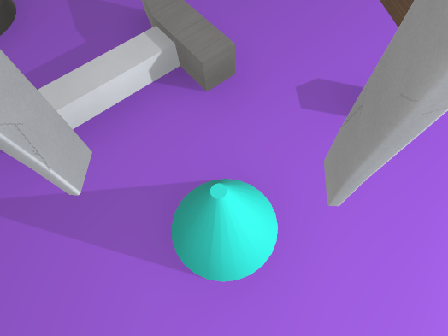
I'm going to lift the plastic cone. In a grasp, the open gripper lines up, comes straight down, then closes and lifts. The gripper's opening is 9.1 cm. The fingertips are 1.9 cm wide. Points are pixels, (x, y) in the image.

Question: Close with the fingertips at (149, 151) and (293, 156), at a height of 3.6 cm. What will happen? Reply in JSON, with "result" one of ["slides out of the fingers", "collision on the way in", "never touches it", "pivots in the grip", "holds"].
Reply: {"result": "never touches it"}
